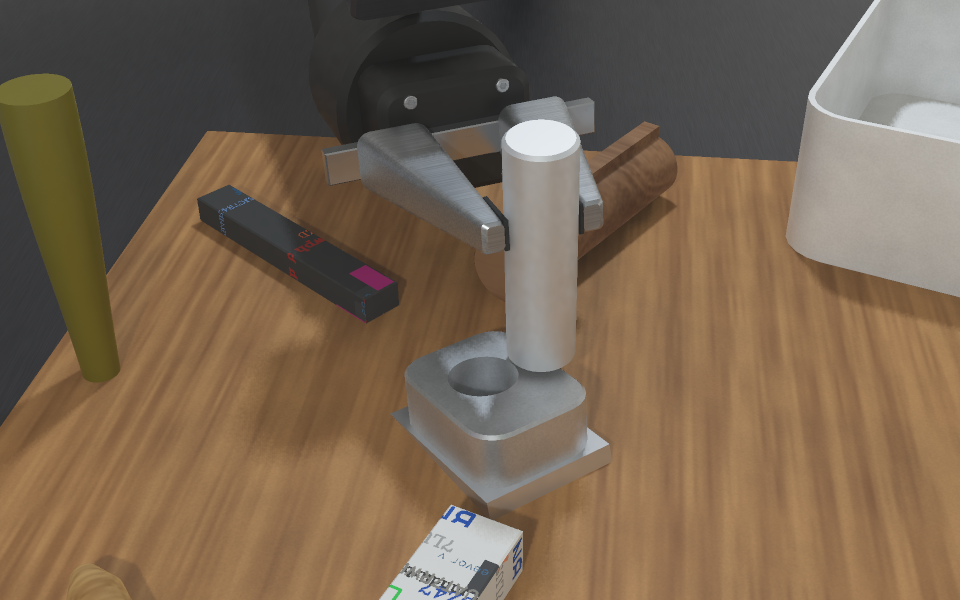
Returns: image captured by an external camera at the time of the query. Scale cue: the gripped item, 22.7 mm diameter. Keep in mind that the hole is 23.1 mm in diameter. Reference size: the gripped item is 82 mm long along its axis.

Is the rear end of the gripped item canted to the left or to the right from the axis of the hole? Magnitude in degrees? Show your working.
Leading end at (540, 351)
50 mm back along its center line: (540, 227)
If it were straight, that would be at (534, 215)
The difference has a component of 5.1 px to the right
At about 3.26 px/mm, that's 5.1 / 3.26 = 1.6 mm
Its rear end leans asin(1.6 / 50) = 2° that way, so its leading end points to the left
=> 2° right

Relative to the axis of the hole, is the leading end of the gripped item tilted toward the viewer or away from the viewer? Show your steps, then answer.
Leading end at (540, 351)
50 mm back along its center line: (540, 227)
If it were straight, that would be at (534, 215)
The difference has a component of 10.7 px toward the viewer
At about 1.46 px/mm, that's 10.7 / 1.46 = 7.3 mm
Its rear end leans asin(7.3 / 50) = 8° that way, so its leading end points away from the viewer
=> Away

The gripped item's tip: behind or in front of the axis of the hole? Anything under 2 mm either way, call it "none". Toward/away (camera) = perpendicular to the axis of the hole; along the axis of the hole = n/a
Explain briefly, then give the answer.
Leading end at (540, 351), hole at (483, 376)
Gap along the axis ≈ 2.6 mm
Pushed straight in, it lands at (541, 358)
Its miss has a component of 14.2 px away from the viewer
Scale that way ≈ 1.68 px/mm
Offset = 14.2 / 1.68 = 8.5 mm
=> Behind

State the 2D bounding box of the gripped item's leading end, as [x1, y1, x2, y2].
[510, 331, 571, 372]

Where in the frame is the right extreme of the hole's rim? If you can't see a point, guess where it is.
(518, 373)

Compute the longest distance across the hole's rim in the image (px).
70

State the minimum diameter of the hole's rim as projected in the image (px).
39

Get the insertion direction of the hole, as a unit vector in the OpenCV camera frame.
[0.07, 0.86, 0.50]

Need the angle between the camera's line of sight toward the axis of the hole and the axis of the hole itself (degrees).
56

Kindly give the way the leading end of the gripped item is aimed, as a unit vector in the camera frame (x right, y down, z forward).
[0.03, 0.78, 0.62]

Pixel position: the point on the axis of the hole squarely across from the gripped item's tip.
(482, 369)
